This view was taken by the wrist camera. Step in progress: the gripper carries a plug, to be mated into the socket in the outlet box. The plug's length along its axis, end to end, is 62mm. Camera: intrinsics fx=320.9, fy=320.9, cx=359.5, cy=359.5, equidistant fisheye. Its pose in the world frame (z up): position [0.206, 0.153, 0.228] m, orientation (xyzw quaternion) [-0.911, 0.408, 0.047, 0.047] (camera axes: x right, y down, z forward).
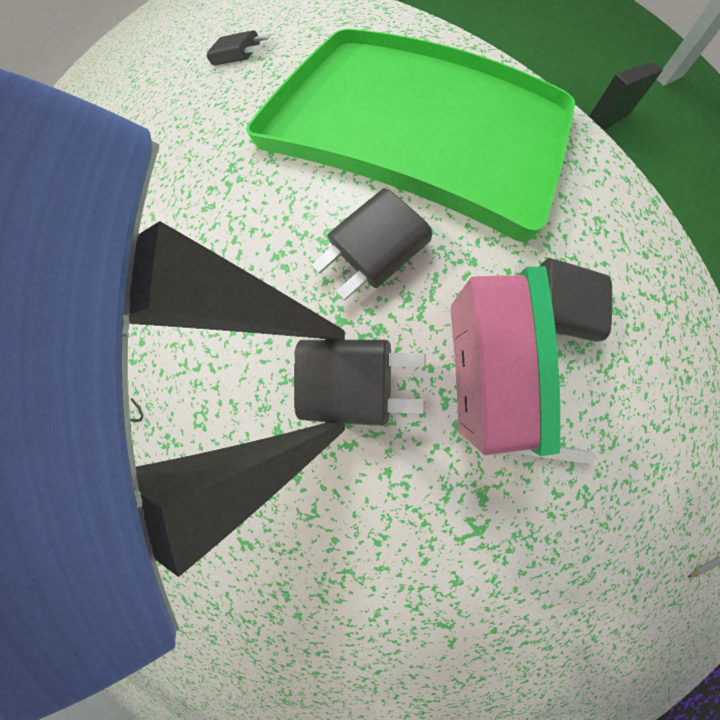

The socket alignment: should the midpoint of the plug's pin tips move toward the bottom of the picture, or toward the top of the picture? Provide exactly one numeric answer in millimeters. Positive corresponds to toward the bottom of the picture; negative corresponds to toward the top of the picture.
0.5

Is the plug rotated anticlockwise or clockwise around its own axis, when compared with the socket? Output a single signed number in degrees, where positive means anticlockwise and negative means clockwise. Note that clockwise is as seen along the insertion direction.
-2.7

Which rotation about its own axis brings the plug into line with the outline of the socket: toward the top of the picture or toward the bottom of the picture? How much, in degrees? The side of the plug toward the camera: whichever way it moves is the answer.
up, 2.7 deg

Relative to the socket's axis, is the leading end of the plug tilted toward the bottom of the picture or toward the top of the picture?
down

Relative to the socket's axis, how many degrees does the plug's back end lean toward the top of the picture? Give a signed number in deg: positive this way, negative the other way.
5.2

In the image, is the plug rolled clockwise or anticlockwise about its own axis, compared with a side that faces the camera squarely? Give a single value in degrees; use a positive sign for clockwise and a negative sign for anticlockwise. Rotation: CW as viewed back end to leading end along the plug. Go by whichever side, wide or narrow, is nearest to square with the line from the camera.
4.3

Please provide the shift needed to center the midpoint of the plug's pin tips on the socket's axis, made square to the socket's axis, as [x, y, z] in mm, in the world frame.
[-0.4, -0.4, -1.8]

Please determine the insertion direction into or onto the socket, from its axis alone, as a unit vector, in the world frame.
[0.71, -0.70, 0.00]

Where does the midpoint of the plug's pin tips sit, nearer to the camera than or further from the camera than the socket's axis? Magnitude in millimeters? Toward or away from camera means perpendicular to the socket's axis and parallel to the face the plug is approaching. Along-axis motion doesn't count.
Can't tell exactly from this view: somewhere between 3.0 mm nearer and 7.0 mm further. I'd look again from closer, or from another side.

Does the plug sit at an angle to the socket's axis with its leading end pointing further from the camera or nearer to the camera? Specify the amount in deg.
nearer, 5.6 deg

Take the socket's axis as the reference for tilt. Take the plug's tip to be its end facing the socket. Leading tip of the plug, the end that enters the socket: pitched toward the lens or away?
Toward the lens

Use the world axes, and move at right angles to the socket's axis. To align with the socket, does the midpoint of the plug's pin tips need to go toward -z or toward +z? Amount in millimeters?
Hard to tell from this view: probably between 9.0 mm -z and 2.0 mm +z. A closer look or another angle would help.

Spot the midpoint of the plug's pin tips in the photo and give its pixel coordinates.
[425, 383]

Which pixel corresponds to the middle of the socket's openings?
[464, 381]

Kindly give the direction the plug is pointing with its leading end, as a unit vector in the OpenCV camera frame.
[0.97, 0.02, -0.22]

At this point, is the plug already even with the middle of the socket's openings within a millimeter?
no

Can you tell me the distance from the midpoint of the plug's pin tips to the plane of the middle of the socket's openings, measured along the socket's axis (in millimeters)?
19.4 mm

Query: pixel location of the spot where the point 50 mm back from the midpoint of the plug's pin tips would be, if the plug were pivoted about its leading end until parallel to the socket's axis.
[321, 389]

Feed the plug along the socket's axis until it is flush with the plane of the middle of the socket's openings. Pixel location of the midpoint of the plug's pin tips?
[465, 380]
